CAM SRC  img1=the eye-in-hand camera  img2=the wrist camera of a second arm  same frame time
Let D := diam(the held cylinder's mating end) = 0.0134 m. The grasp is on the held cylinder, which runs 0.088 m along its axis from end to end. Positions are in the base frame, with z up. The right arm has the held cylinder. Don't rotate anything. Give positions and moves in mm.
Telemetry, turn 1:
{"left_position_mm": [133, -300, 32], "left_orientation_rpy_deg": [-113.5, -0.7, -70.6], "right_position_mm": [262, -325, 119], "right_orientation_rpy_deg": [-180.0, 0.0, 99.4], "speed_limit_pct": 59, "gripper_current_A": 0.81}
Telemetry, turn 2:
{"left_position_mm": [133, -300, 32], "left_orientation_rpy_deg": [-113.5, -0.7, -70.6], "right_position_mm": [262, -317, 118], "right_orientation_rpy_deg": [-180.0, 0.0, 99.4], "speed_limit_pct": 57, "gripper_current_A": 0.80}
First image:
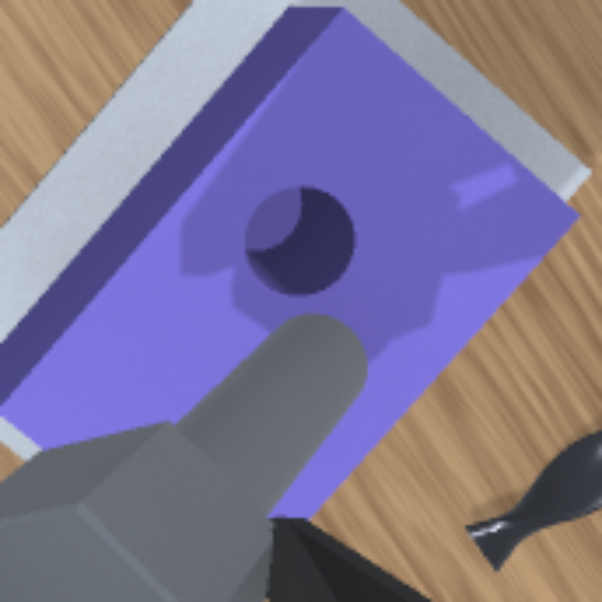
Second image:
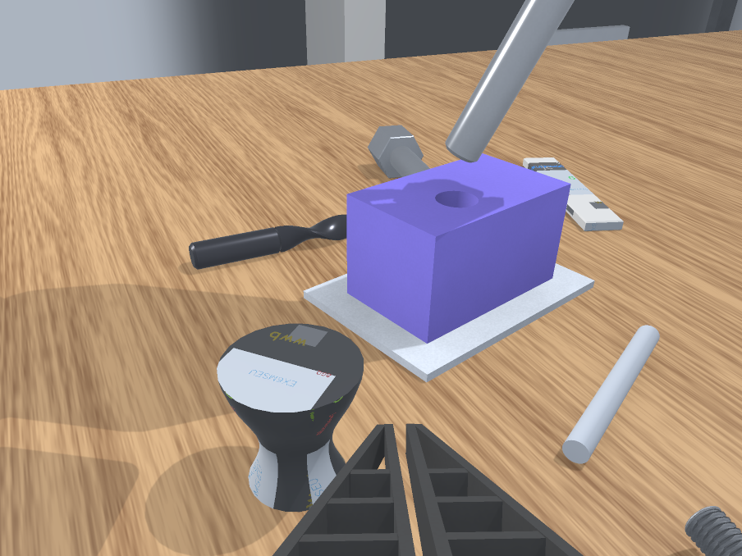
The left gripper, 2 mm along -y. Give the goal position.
[133, -302, 32]
